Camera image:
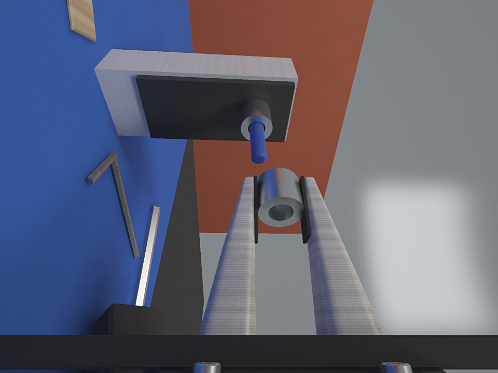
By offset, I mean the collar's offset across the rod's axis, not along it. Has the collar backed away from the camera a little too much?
No
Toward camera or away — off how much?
1.6 mm toward the camera.
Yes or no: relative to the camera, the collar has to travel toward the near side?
No
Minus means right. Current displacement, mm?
-5.3 mm
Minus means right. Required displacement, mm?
5.3 mm
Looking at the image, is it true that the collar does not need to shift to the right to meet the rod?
Yes
